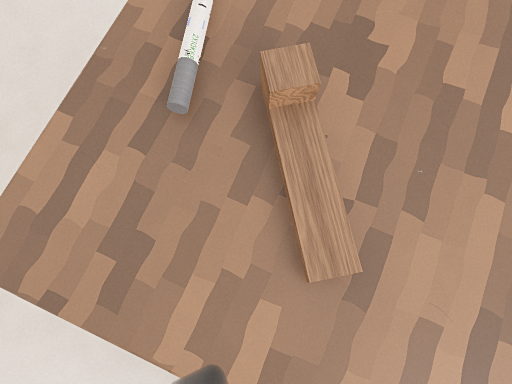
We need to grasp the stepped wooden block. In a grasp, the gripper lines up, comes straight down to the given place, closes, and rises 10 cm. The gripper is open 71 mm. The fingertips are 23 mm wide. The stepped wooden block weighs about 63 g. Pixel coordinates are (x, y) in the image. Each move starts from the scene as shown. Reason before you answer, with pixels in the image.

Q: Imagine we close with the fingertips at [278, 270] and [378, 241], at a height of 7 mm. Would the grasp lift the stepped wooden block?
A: Way in: clear.
The fingers overlap it by 7 mm from their tips.
Width at the pads: 36 mm
Once gripped, the pads press on it head-on.
Weight: about 63 g
Center of mass: [301, 144], 81 mm horizontally from the middle of where it's gripped
The pads can hold that.
Answer: Yes.

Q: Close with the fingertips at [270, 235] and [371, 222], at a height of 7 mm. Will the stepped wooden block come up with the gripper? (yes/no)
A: Way in: clear.
The fingers overlap it by 7 mm from their tips.
Width at the pads: 36 mm
Once gripped, the pads press on it head-on.
Weight: about 63 g
Center of mass: [301, 144], 63 mm horizontally from the middle of where it's gripped
The pads can hold that.
Answer: yes

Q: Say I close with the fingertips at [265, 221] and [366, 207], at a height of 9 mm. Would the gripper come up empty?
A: Way in: clear.
The fingers overlap it by 5 mm from their tips.
Width at the pads: 35 mm
Once gripped, the pads press on it head-on.
Weight: about 63 g
Center of mass: [301, 144], 53 mm horizontally from the middle of where it's gripped
The pads can hold that.
Answer: No
